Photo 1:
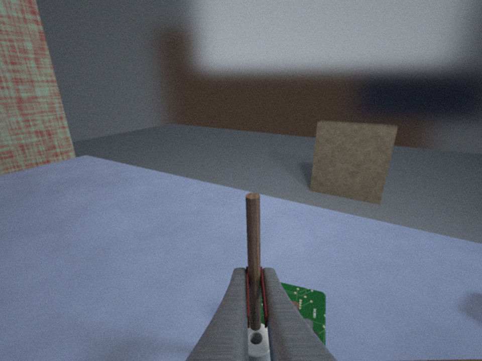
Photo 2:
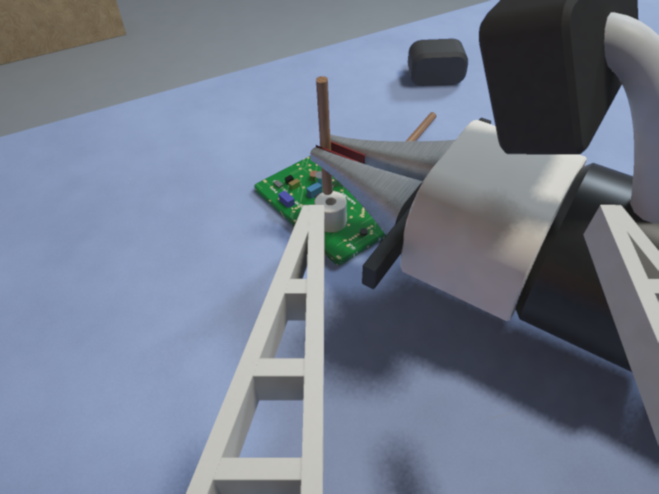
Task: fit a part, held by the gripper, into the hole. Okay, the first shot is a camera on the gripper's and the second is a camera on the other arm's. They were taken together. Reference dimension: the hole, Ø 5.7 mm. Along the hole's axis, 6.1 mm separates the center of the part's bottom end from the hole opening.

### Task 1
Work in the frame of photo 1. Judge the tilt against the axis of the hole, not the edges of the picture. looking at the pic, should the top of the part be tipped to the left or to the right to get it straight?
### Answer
right
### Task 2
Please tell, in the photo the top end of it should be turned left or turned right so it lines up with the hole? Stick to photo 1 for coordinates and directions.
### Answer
right
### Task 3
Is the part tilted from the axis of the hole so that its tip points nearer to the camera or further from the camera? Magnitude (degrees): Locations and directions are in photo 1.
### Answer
1° further
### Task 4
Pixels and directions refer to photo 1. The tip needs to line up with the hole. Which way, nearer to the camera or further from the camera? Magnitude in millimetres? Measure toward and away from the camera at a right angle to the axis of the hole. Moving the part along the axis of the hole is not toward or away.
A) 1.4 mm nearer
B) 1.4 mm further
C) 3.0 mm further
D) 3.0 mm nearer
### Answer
A
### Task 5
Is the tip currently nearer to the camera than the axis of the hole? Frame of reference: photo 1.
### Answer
No
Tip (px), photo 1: [255, 325]
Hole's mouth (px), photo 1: [255, 337]
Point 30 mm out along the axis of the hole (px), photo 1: [256, 287]
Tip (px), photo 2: [327, 191]
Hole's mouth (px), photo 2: [330, 201]
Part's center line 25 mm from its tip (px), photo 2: [325, 153]
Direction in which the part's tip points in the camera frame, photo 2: [0.04, 0.67, 0.75]
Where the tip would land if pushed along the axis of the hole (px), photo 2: [328, 200]
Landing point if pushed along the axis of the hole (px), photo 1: [255, 334]
